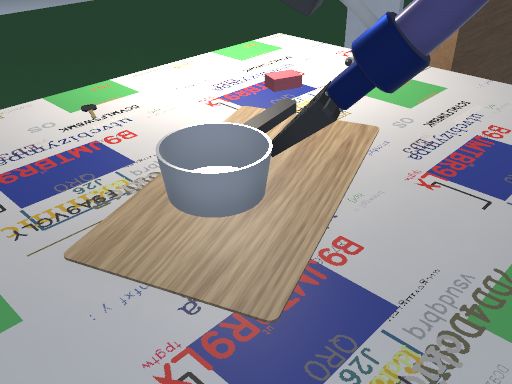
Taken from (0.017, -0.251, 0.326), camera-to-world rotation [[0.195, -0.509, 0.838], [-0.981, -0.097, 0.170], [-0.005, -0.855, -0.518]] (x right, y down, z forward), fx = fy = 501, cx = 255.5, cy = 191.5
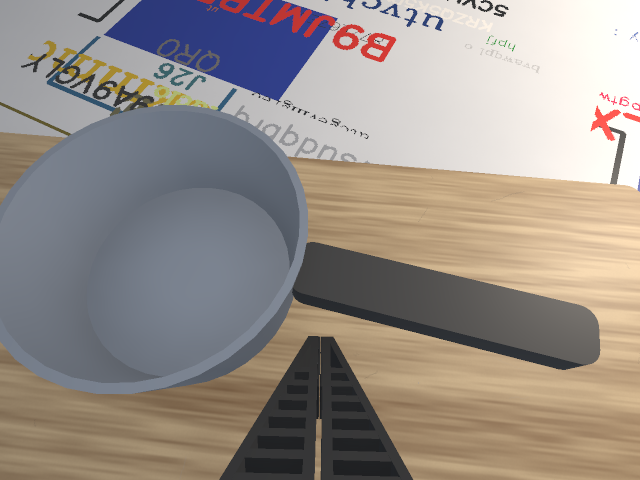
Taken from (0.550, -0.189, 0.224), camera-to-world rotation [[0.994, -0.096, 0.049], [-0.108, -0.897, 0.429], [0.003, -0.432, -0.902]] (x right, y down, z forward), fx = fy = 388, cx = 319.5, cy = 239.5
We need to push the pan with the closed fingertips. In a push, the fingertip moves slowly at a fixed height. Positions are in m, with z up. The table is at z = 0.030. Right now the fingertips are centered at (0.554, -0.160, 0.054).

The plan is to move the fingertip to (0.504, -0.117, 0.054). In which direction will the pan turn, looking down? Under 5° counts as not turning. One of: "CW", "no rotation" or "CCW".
no rotation

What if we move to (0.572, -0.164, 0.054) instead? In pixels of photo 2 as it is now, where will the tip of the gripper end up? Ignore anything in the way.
(363, 354)

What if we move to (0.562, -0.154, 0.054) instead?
(337, 335)

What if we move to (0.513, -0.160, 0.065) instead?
(218, 357)

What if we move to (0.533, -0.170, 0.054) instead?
(273, 380)

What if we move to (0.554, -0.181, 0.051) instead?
(326, 405)

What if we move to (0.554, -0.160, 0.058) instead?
(320, 349)
